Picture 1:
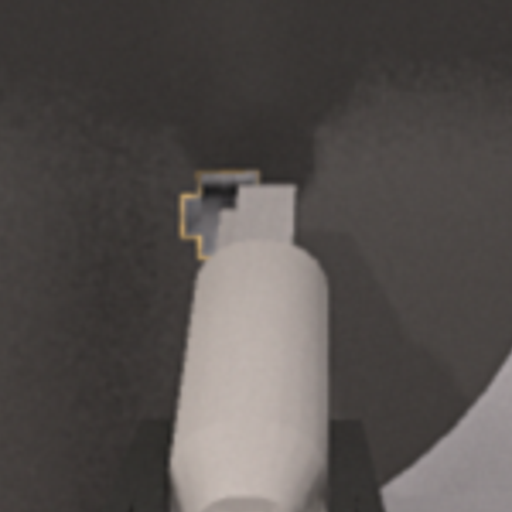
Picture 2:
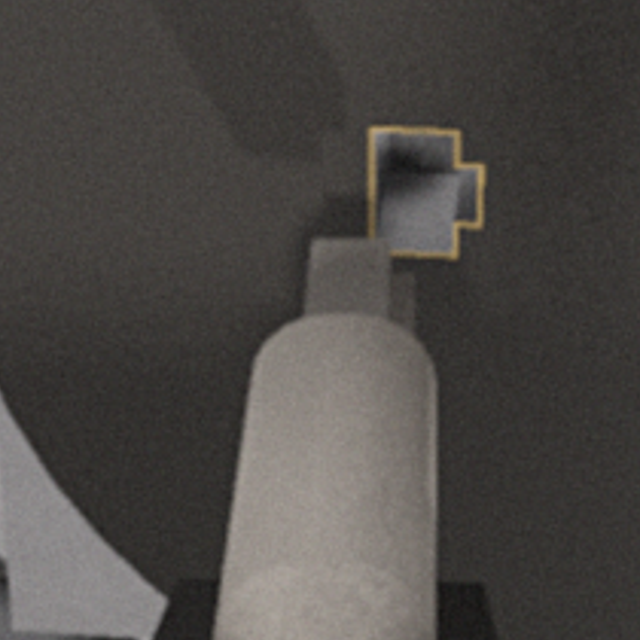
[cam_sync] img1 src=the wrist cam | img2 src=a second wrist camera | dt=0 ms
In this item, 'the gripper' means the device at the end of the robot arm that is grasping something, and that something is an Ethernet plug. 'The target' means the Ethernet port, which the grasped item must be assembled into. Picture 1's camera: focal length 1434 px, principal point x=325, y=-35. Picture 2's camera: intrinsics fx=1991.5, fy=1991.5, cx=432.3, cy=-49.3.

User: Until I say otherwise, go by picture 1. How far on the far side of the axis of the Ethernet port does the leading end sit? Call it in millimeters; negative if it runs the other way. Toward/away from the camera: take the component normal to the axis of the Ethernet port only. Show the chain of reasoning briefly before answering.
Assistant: Picture 1: leading end at x=267, y=226, Ethernet port at x=229, y=215
Picture 2: leading end at x=351, y=296, Ethernet port at x=413, y=192
Let g be the gap along the axis, d the offset away from picture 1's camera, and s the offset to the right in picture 1
s ≈ 4.7 mm
In picture 1 it looks 1.5 mm out along the axis: 0.53 g + 0.85 d - 0.02 s = 1.5
In picture 2 it looks 9.7 mm out along the axis: 0.49 g - 0.86 d + 0.14 s = 9.7
Solving: g = 10.4 mm, d = -4.6 mm
Final answer: -4.6
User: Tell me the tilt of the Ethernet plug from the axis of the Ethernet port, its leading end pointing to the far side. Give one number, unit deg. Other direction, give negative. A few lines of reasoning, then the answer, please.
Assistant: Leading end at x=267, y=226
30 mm back along its center line: x=255, y=387
If it were straight, that would be at x=277, y=387
The difference has a component of 0.2 px to the near side
At about 8.02 px/mm, that's 0.2 / 8.02 = 0.0 mm
Its back end leans asin(0.0 / 30) = 0° that way
Final answer: 0
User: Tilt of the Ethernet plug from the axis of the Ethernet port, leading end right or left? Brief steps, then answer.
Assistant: Leading end at x=267, y=226
30 mm back along its center line: x=255, y=387
If it were straight, that would be at x=277, y=387
The difference has a component of 21.2 px left
At about 9.85 px/mm, that's 21.2 / 9.85 = 2.2 mm
Its back end leans asin(2.2 / 30) = 4° that way, so its leading end points right
Final answer: right
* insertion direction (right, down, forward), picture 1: [-0.07, -0.38, 0.92]
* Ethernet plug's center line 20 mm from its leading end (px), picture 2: x=341, y=434
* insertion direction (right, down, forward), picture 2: [0.07, -0.38, 0.92]
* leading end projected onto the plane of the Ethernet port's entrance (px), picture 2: x=363, y=235
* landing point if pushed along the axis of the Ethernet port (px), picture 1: x=264, y=182
